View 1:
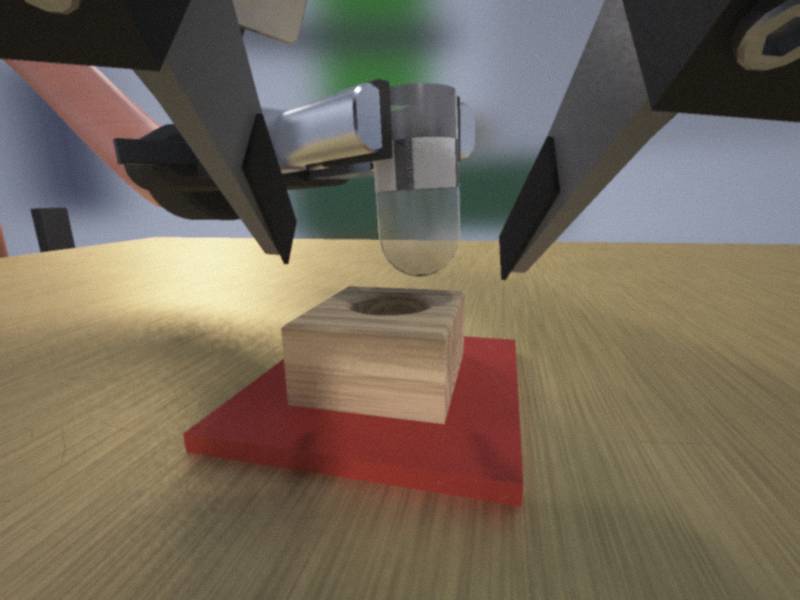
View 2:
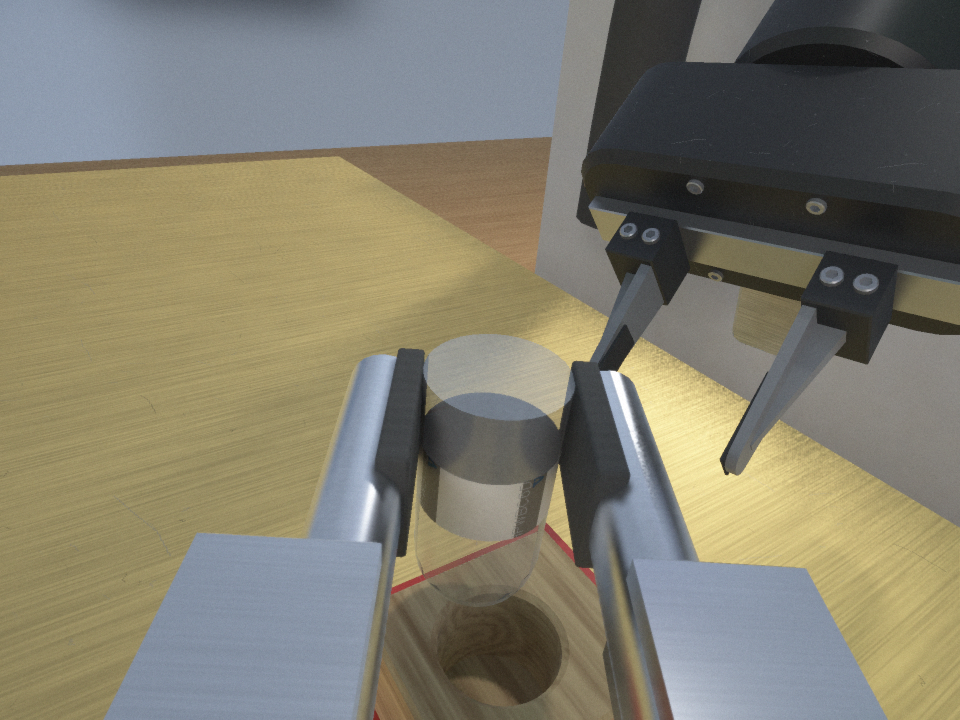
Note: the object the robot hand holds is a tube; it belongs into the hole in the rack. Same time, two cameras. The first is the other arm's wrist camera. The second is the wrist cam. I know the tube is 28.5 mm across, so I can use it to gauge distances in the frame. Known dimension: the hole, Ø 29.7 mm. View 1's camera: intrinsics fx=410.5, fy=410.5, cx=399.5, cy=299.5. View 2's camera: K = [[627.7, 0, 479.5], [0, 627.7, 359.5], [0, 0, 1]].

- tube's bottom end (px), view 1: [421, 275]
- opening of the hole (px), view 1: [390, 302]
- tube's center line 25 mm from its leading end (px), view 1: [418, 204]
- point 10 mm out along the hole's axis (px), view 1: [389, 276]
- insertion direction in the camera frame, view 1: [0.02, 0.97, 0.25]
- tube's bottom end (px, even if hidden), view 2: [471, 579]
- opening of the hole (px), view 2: [500, 640]
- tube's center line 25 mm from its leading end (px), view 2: [481, 504]
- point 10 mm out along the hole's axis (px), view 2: [504, 612]
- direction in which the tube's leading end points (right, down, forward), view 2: [-0.10, 0.84, 0.54]
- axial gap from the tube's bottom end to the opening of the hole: 10.4 mm
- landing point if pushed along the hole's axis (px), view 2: [468, 608]
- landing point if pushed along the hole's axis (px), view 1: [421, 303]

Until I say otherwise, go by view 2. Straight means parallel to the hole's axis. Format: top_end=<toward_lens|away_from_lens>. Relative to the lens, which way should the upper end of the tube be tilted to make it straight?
top_end=away_from_lens

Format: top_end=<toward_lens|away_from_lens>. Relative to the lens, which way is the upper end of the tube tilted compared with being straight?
top_end=toward_lens

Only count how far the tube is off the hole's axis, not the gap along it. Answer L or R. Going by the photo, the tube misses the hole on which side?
L

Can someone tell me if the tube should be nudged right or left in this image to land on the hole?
It should be nudged right.

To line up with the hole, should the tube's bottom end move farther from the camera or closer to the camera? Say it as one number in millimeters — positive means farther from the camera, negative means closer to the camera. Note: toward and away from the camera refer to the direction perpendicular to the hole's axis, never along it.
-7.7

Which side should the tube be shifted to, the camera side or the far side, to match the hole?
The camera side, 7.7 mm.

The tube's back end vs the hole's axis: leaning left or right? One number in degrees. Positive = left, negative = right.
-1

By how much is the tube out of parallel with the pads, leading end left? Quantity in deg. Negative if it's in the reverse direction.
1
